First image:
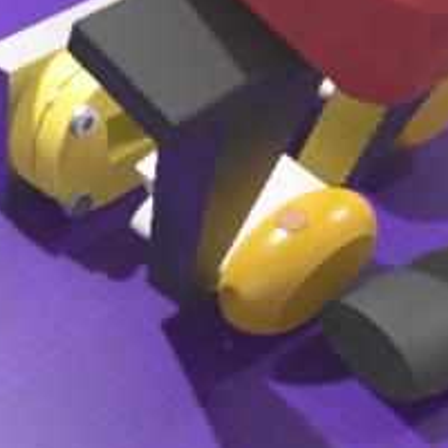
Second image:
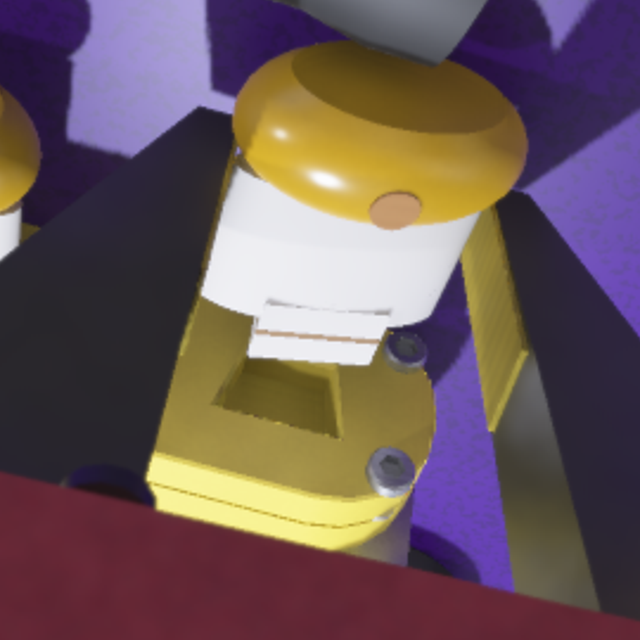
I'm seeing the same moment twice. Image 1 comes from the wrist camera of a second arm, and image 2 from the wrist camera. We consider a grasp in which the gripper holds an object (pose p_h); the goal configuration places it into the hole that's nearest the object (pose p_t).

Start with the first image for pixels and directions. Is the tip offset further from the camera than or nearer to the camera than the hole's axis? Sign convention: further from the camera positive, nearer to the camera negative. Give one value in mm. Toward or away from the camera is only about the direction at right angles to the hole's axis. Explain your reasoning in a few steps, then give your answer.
The first image: tip at [167, 158], hole at [135, 127]
The second image: tip at [303, 331], hole at [285, 386]
Let g be the gap along the axis, d the offset away from the first image's camera, and s the offset downward in the first image
s ≈ 1.8 mm
In the first image it looks 8.1 mm out along the axis: 0.84 g + 0.54 d = 8.1
In the second image it looks 0.0 mm across the axis (right is positive): -0.78 d + 0.62 s = 0.0
Solving: g = 8.7 mm, d = 1.4 mm
Final answer: 1.4

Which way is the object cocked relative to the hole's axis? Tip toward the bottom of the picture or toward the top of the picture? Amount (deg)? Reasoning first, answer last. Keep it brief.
Tip at [167, 158]
30 mm back along its center line: [285, 250]
If it were straight, that would be at [292, 238]
The difference has a component of 14.1 px toward the bottom of the picture
At about 5.8 px/mm, that's 14.1 / 5.8 = 2.4 mm
Its rear end leans asin(2.4 / 30) = 5° that way, so its tip points toward the top of the picture
Final answer: up, 5°

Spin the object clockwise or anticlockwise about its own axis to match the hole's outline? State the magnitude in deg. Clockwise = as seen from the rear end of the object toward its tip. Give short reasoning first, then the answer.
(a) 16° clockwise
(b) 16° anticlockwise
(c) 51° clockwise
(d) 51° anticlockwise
Across its tip, its midline runs from [138, 180] to [195, 137]
Matched to the hole, that would run from [139, 173] to [195, 144]
So it's rolled about 16° anticlockwise
Final answer: a

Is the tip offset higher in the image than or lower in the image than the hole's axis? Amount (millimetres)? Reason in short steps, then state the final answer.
Tip at [167, 158], hole at [135, 127]
Gap along the axis ≈ 8.7 mm
Pushed straight in, it lands at [134, 137]
Its miss has a component of 9.7 px toward the bottom of the picture
Scale that way ≈ 5.37 px/mm
Offset = 9.7 / 5.37 = 1.8 mm
Final answer: lower, 1.8 mm
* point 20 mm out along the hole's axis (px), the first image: [214, 177]
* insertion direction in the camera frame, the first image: [-0.67, -0.51, 0.53]
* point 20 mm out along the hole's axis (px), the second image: [318, 287]
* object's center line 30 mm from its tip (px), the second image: [374, 153]
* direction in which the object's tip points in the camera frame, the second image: [-0.28, 0.78, 0.56]
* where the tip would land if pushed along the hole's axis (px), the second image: [289, 372]

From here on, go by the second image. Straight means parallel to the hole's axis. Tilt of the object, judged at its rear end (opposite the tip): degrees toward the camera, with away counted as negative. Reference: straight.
-4°

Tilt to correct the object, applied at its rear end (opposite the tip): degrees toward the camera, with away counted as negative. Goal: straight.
4°

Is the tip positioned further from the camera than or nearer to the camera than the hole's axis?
further
